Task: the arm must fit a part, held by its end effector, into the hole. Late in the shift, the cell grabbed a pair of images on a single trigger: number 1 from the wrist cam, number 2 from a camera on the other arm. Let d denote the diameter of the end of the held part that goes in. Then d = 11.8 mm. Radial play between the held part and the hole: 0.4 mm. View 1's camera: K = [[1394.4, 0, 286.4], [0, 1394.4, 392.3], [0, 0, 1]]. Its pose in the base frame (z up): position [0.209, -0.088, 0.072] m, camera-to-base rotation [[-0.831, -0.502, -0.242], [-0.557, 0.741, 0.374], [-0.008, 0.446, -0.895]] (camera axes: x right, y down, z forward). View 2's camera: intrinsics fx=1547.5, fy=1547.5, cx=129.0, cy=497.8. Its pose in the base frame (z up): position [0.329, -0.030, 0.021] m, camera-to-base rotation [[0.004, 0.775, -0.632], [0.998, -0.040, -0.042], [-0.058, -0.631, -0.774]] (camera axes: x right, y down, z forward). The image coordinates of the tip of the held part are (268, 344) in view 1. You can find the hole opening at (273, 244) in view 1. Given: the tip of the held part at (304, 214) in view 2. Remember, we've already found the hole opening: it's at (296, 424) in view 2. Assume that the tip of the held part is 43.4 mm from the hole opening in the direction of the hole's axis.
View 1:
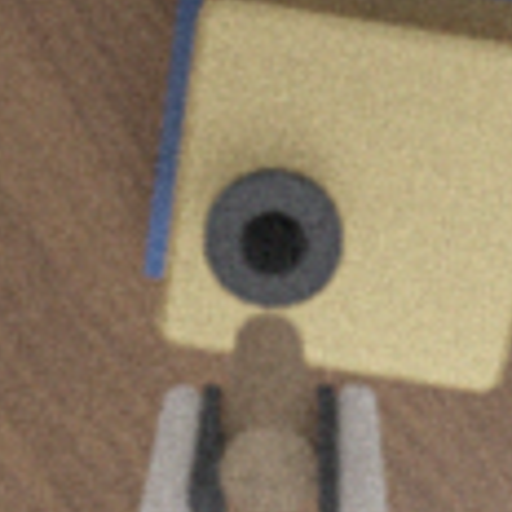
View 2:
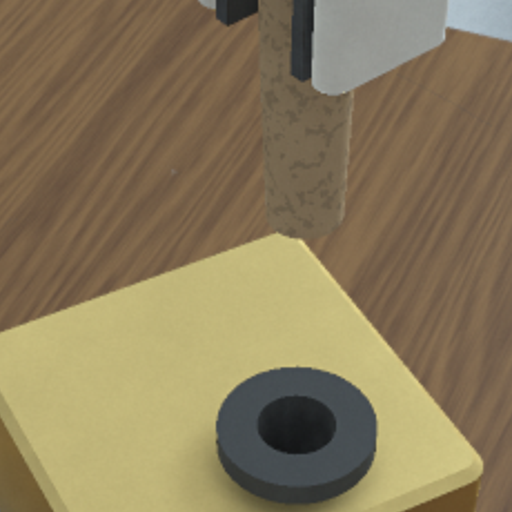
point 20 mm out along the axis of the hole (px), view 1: (271, 286)
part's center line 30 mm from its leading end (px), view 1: (269, 438)
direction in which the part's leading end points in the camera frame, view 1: [-0.02, -0.45, 0.89]
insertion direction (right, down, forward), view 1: [0.01, -0.45, 0.90]
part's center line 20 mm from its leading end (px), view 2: (307, 91)
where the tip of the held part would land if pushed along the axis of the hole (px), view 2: (296, 424)
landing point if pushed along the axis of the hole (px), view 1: (273, 244)

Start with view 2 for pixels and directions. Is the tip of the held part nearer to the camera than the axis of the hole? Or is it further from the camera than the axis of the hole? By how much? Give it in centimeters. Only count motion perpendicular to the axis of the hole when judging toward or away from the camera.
0.00 cm
